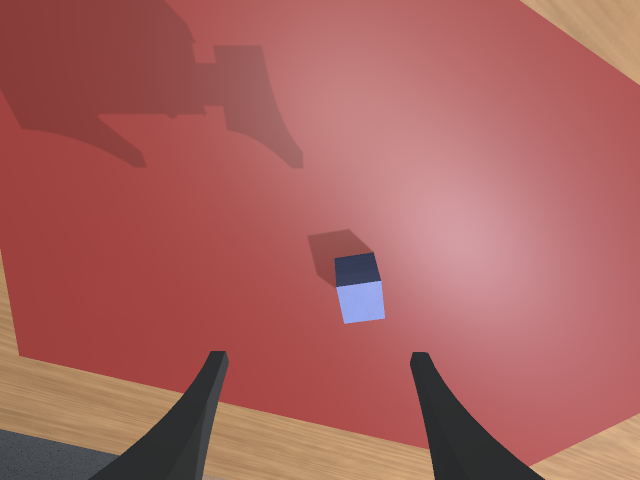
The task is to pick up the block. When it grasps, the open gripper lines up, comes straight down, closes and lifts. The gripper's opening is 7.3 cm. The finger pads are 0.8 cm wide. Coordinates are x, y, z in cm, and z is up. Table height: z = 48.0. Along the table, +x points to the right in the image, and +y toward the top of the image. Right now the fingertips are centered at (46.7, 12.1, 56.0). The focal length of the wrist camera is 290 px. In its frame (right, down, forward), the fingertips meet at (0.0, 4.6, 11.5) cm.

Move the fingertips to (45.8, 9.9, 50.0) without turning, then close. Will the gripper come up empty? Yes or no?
Yes

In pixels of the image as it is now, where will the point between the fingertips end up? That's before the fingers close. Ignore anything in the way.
(305, 292)

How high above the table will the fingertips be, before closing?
2.0 cm

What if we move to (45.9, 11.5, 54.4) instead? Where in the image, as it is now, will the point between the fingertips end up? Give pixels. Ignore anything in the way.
(302, 334)

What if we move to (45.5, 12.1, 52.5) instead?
(296, 294)

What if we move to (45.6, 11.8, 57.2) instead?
(289, 390)

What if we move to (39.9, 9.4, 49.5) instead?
(214, 292)

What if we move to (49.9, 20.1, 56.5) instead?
(458, 162)

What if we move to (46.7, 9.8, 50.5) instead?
(319, 300)

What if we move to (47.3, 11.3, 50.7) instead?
(331, 282)

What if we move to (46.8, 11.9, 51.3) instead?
(322, 281)
